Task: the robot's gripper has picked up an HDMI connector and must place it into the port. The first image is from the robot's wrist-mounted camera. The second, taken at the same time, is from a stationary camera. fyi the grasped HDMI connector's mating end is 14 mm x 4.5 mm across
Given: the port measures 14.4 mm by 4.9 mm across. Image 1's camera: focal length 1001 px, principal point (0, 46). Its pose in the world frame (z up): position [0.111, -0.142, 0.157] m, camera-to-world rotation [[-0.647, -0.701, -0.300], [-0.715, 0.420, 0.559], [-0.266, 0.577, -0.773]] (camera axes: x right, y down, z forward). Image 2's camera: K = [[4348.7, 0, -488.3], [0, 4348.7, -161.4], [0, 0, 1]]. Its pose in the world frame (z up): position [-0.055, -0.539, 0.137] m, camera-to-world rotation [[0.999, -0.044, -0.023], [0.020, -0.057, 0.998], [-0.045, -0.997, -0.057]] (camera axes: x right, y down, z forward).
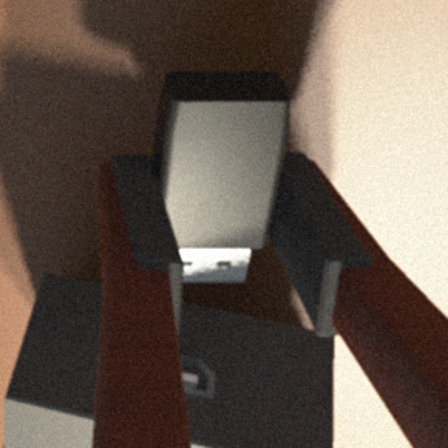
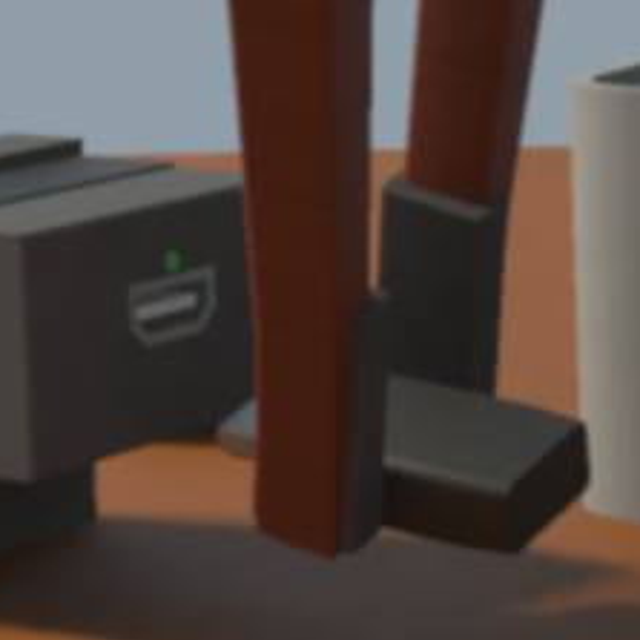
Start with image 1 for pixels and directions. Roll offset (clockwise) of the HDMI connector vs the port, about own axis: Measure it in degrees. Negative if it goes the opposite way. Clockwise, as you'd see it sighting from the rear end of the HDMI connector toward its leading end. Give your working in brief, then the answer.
Across its leading end, its midline runs from (157, 273) to (241, 273)
Matched to the port, that would run from (157, 265) to (242, 281)
So it's rolled about 16° counterclockwise
Final answer: -16
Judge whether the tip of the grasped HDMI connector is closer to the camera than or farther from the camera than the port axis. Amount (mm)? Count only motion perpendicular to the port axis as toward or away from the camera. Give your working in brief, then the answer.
Image 1: leading end at (199, 273), port at (164, 368)
Image 2: leading end at (251, 418), port at (172, 307)
Let g be the gap along the axis, d the offset away from image 1's camera, and s the offset to the right in image 1
s ≈ 3.0 mm
In image 1 it looks 16.2 mm out along the axis: 0.59 g + 0.81 d - 0.01 s = 16.2
In image 2 it looks 9.7 mm out along the axis: 0.82 g + 0.11 d - 0.56 s = 9.7
Solving: g = 12.4 mm, d = 11.0 mm
Final answer: Farther, 11.0 mm
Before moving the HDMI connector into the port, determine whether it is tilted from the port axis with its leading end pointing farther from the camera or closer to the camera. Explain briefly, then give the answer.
If it were straight, the HDMI connector would be seen about 42° from end-on
It's seen about 48° from end-on
Its rear end leans 48 - 42 = 6° farther from the camera, so its leading end points closer to the camera
Final answer: Closer
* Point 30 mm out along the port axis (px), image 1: (184, 245)
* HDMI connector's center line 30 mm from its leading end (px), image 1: (221, 125)
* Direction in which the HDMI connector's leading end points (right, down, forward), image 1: [-0.01, 0.86, 0.51]
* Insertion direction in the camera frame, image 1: [0.00, 0.80, 0.60]
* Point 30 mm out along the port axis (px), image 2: (400, 329)
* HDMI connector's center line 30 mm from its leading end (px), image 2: (491, 474)
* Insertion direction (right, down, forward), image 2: [-0.73, -0.01, 0.69]
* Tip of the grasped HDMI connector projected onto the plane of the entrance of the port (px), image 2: (160, 407)
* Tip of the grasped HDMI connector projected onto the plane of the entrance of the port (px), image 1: (190, 320)
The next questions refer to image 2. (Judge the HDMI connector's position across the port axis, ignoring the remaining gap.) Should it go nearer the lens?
No
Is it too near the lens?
Yes
